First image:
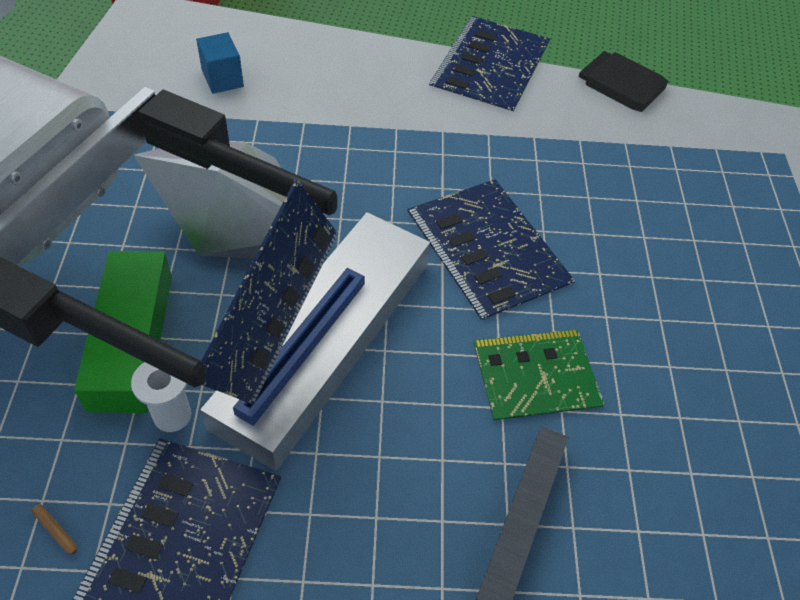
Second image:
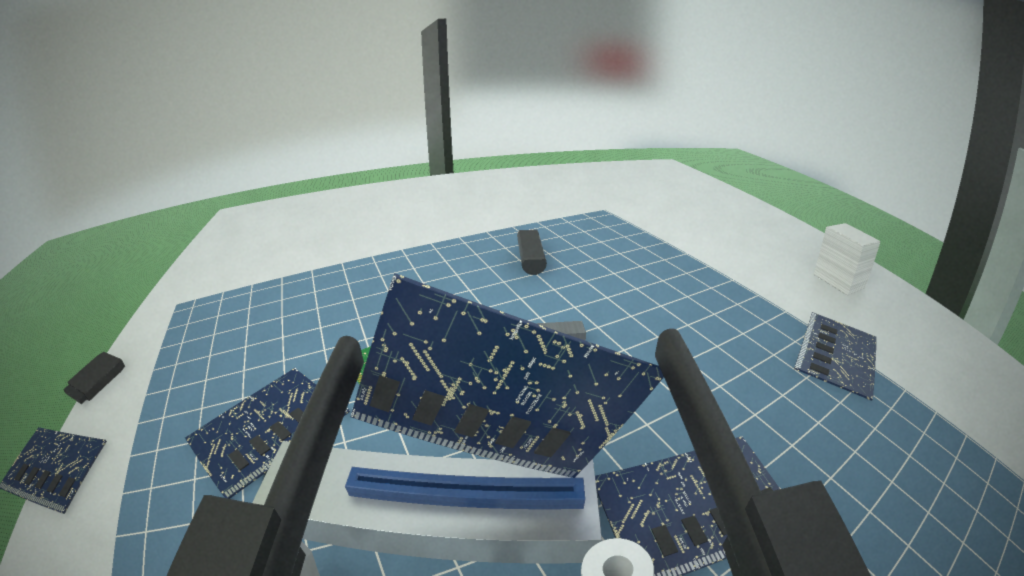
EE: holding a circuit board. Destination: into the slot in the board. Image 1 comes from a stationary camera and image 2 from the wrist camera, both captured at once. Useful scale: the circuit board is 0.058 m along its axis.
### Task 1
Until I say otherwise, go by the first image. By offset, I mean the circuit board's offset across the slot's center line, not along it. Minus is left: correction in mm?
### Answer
2.6 mm
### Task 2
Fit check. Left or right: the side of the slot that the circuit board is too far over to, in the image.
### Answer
Left
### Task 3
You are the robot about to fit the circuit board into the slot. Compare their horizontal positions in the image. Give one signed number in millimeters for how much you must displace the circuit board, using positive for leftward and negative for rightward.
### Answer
-2.6 mm
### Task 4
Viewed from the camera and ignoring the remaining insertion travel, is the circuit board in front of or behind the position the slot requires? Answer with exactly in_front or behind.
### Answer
in_front
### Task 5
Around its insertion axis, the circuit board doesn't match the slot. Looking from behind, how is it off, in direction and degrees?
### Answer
Counter-clockwise by 3°
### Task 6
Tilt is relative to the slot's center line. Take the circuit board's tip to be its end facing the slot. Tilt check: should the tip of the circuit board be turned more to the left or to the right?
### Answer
left
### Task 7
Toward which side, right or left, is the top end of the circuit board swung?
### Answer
left
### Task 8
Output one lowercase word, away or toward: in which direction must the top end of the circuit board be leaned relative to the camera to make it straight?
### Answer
away
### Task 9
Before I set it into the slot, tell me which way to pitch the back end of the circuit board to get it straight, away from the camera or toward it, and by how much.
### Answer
Away from the camera by 19°
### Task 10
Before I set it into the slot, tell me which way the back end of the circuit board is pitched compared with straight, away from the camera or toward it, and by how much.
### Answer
Toward the camera by 19°
